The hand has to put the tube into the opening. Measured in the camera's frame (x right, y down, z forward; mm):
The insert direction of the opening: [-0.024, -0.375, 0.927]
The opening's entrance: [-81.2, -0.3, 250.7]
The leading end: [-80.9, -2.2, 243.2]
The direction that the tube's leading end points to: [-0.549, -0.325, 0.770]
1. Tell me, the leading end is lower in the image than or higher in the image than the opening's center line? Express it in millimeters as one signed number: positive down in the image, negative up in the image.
-4.6
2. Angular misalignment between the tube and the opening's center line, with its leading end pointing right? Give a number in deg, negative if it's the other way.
-32
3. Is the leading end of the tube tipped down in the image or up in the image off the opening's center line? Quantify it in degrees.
1 deg up
